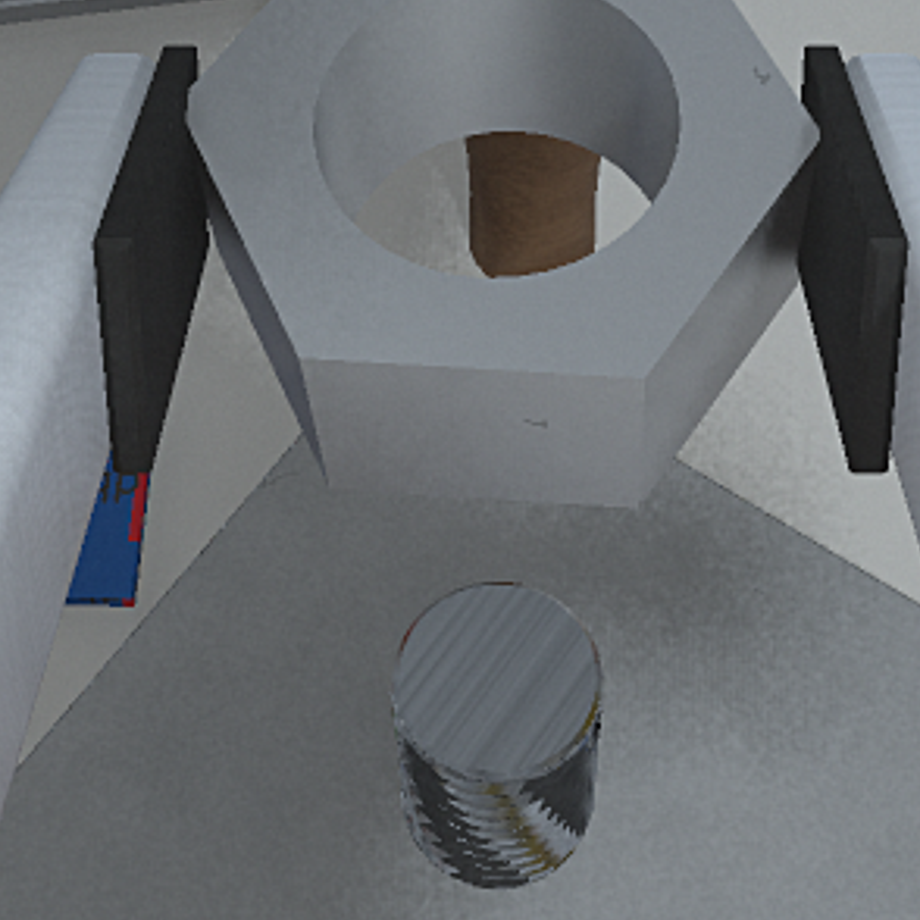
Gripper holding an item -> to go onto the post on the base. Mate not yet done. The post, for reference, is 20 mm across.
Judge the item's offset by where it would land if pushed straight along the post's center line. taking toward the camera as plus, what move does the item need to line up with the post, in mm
-3.6 mm
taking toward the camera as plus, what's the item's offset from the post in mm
+3.6 mm
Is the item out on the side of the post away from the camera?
No
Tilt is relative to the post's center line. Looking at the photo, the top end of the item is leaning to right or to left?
left
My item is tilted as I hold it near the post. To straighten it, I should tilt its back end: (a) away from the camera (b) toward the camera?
a
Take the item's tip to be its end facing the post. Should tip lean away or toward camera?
toward
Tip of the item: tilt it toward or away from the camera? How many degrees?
Toward, 3°
